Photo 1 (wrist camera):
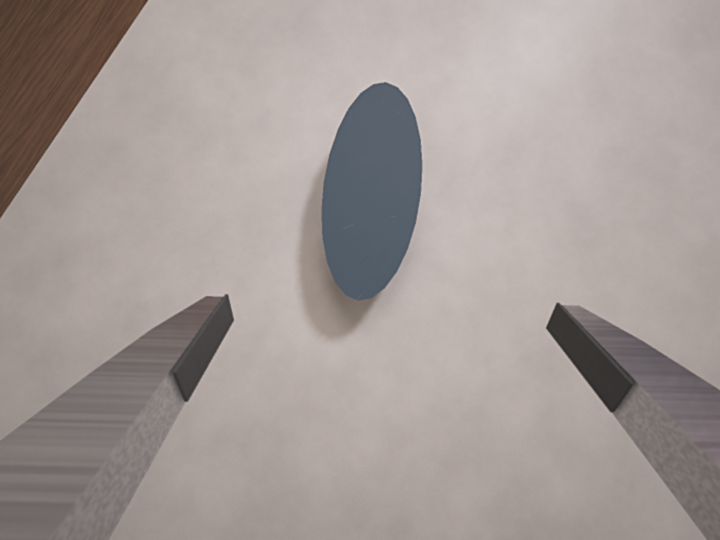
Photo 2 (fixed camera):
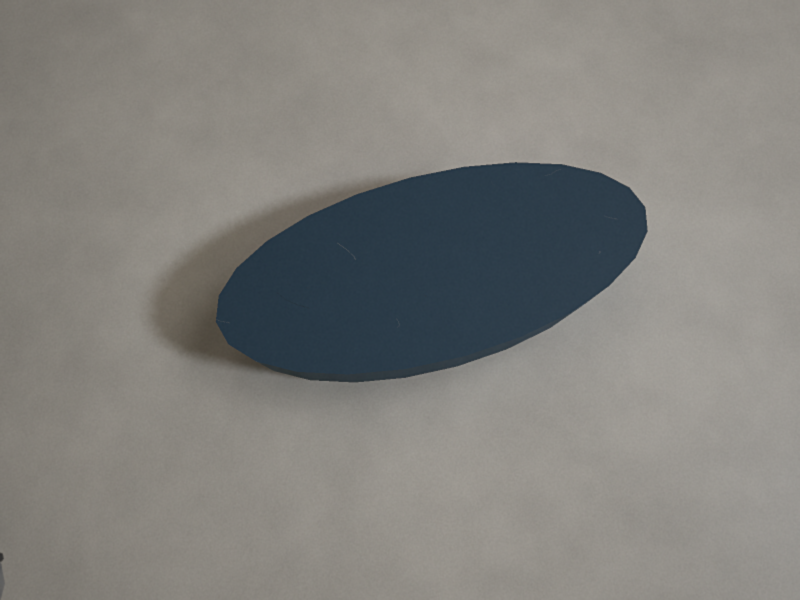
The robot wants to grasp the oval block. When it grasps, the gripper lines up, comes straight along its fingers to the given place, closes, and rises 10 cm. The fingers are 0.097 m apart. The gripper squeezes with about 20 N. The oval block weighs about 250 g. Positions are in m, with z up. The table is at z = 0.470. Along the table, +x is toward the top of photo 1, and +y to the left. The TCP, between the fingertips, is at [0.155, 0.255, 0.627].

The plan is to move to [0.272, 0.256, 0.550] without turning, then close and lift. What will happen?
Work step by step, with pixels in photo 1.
Open fingertips: [291, 101] and [456, 106]
Their height above the table: 0.080 m
Way in: clear.
Between the pads: nothing. They close 0.059 m short of it.
Answer: The fingers miss it, and close on air.
